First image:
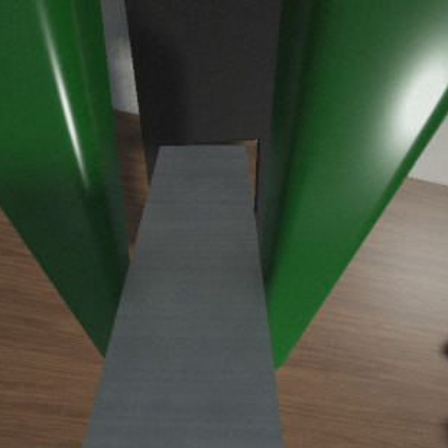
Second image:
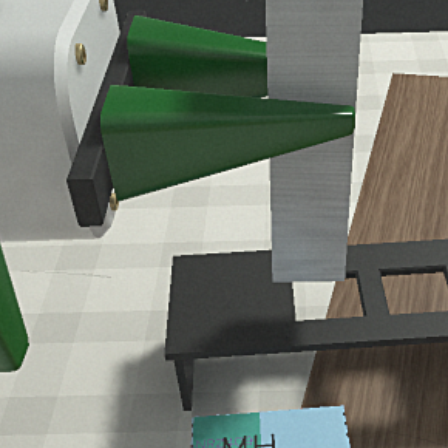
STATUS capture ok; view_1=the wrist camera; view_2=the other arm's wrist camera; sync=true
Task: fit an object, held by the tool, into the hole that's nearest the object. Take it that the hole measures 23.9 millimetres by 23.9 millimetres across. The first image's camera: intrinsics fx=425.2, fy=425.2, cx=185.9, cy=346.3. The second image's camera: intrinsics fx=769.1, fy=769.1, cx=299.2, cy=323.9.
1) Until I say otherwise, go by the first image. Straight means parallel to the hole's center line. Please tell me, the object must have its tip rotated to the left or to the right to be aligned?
To the left.
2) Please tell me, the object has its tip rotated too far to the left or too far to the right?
Too far to the right.
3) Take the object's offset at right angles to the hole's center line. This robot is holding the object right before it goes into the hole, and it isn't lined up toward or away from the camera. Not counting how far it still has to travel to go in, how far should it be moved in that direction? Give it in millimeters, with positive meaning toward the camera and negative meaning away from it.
-7.6 mm
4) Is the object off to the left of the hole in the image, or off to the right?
It's off to the left.
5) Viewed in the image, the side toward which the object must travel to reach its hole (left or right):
Right
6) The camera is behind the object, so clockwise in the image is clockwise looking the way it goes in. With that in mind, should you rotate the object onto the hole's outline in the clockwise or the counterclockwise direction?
Rotate it in the counterclockwise direction.
